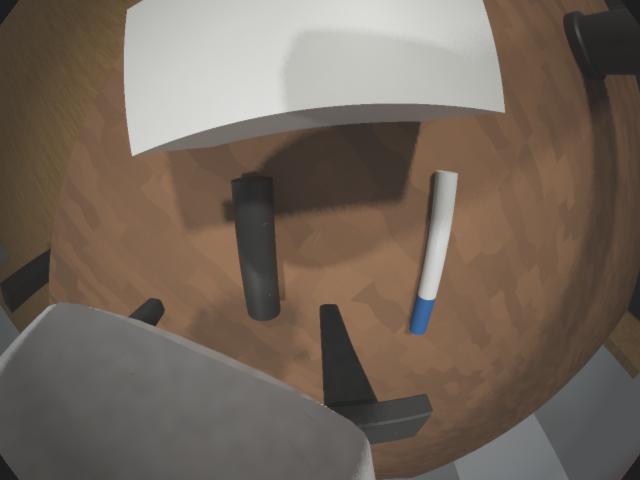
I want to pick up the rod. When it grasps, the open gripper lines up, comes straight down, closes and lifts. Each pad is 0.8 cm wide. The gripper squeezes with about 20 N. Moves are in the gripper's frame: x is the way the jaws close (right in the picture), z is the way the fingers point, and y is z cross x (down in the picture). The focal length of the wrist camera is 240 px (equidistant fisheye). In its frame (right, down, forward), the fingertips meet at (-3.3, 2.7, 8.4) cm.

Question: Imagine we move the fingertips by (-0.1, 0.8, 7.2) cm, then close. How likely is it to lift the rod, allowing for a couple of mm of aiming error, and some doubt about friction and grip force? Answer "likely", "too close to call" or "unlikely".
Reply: too close to call
